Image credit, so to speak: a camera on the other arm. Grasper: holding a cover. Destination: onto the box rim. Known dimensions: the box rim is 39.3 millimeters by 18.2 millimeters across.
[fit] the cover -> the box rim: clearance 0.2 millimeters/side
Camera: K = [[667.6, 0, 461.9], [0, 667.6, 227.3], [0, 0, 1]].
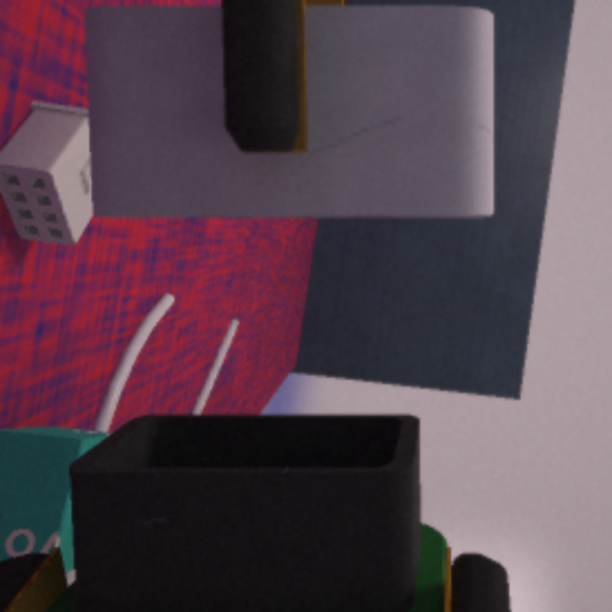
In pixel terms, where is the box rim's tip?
(259, 440)
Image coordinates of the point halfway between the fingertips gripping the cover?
(301, 155)
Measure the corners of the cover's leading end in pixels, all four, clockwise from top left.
(75, 218), (167, 207), (487, 207), (495, 218)
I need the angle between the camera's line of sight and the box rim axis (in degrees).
69 deg
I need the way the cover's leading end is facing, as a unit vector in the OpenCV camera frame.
[0.00, 1.00, 0.08]
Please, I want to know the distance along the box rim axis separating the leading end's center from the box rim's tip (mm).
29 mm
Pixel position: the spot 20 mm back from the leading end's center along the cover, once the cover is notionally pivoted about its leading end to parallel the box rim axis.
(306, 38)
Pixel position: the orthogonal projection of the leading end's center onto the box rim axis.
(254, 210)
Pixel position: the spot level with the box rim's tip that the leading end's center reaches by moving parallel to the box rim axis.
(313, 450)
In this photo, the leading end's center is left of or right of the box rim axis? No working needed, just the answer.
Right
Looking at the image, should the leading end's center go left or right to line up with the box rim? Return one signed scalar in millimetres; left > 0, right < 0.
6
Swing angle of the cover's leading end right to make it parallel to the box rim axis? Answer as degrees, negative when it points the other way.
0
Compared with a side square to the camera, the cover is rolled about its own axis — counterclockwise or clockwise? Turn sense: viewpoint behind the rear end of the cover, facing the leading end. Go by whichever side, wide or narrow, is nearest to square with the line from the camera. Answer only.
Clockwise
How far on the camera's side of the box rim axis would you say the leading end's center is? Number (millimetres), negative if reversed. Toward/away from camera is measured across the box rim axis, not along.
5
